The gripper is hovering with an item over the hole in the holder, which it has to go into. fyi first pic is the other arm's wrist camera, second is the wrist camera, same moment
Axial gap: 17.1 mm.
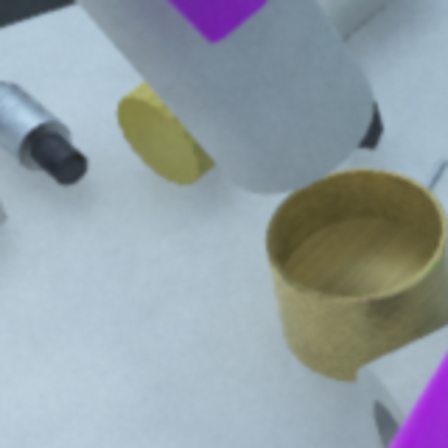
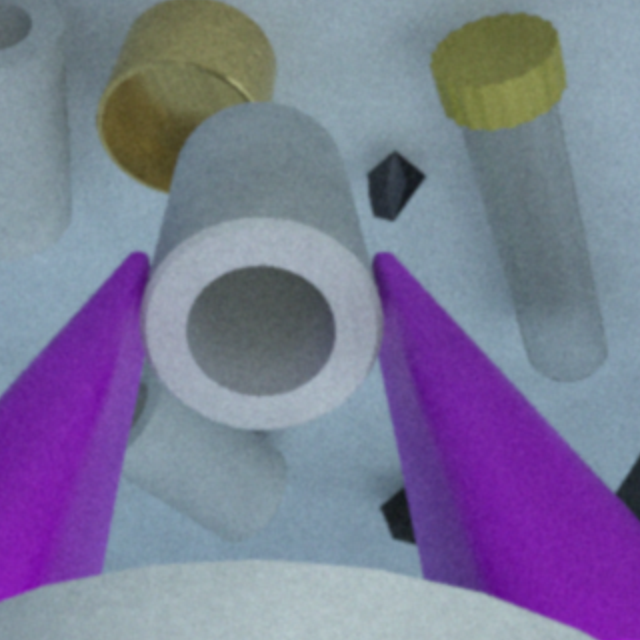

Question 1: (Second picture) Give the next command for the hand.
Swing the item's tail end 21 degrees away from the viewer, pivoting on its tip. Shift the item 19.5 mm to the left and 5.0 mm away from the viewer. Then slide it straight in.
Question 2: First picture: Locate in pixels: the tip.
(296, 125)
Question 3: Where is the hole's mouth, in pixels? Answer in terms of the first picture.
(357, 230)
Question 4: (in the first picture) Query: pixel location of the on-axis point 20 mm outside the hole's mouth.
(349, 164)
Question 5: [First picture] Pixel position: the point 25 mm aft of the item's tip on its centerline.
(240, 49)
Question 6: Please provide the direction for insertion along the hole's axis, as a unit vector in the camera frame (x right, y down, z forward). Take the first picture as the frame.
[-0.01, 0.74, 0.68]
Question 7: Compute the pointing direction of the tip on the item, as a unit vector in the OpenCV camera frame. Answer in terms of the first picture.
[0.32, 0.60, 0.73]
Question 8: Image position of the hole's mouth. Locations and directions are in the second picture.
(180, 134)
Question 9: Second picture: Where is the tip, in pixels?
(260, 184)
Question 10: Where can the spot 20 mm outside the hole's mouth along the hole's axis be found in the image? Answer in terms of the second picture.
(164, 191)
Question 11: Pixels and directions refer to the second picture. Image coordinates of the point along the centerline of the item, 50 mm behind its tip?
(260, 298)
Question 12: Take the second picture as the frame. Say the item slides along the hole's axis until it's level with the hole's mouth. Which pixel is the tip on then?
(267, 135)
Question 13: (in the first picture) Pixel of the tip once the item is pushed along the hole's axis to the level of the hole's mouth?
(305, 180)
